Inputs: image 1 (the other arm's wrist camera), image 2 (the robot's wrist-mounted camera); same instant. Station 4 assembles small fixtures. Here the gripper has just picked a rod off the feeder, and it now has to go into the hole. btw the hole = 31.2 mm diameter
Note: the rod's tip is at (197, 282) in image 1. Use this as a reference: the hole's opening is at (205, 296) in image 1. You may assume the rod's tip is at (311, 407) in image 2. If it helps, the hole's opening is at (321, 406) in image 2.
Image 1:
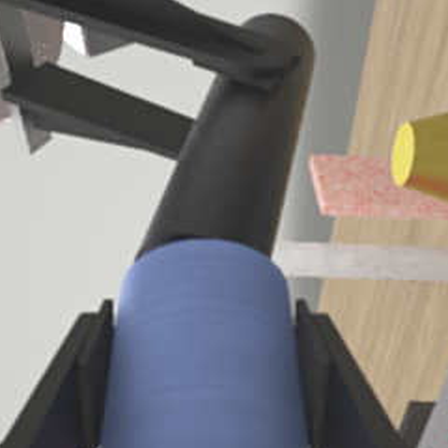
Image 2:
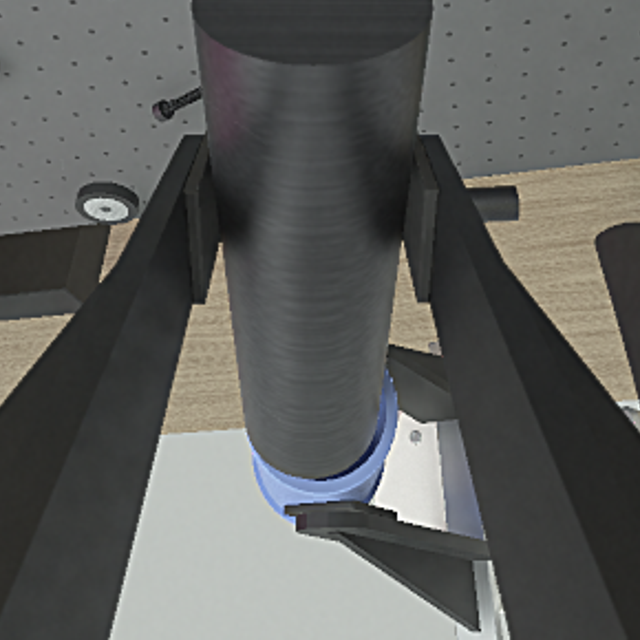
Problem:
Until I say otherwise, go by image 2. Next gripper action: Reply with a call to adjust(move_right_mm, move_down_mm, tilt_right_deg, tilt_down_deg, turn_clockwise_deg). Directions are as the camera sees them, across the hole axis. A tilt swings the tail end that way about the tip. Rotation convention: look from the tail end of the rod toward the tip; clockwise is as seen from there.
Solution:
adjust(2.4, -1.7, 0, 13, 0)
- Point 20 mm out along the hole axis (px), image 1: (205, 232)
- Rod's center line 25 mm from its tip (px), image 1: (221, 210)
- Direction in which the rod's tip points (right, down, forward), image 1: [-0.21, 0.74, -0.64]
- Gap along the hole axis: 0.0061 m
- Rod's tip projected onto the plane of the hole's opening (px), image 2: (311, 414)
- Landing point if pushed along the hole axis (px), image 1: (197, 303)
